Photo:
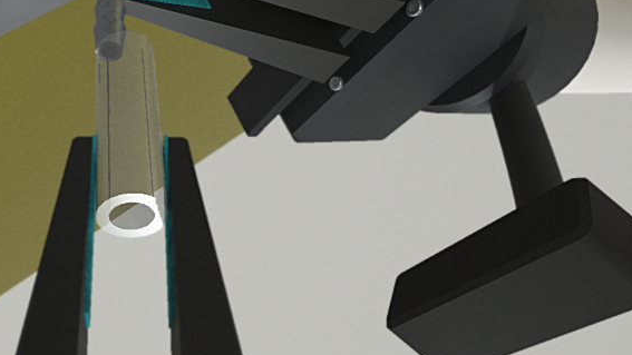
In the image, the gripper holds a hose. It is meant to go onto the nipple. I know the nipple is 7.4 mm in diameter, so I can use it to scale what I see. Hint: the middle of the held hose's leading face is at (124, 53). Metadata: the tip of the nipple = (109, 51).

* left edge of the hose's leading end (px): (96, 52)
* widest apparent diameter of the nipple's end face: 27 px
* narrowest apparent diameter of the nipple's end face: 20 px
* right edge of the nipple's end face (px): (122, 52)
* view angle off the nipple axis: 41°
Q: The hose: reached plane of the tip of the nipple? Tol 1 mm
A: yes
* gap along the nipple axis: 0.6 mm
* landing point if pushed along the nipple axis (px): (124, 51)
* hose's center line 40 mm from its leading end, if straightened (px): (124, 207)
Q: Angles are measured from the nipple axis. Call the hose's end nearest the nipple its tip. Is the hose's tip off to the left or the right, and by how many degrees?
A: The left, 2°
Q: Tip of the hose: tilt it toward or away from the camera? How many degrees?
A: Toward, 4°
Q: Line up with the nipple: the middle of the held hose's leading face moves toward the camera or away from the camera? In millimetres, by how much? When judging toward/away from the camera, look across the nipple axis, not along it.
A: away, 0.3 mm
